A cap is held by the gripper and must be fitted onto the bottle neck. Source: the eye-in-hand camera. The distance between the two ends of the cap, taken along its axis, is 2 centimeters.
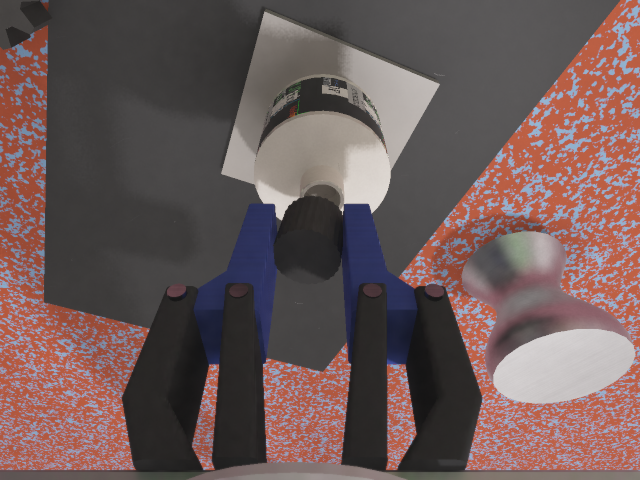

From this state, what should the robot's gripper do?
Swing the cap's tail end 6.6 degrees right and 4.6 degrees away from the camera, pivoting on its leading end. Move the cap 3 mm right and 1 mm towards the camera. Then slide it straight on.
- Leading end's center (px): (314, 222)
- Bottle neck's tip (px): (321, 200)
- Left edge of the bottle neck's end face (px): (299, 199)
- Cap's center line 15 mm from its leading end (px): (308, 247)
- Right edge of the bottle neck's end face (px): (344, 200)
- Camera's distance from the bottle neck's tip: 15.9 cm
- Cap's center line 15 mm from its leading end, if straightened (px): (313, 251)
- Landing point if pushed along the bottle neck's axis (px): (314, 201)
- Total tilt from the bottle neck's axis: 8.0 degrees
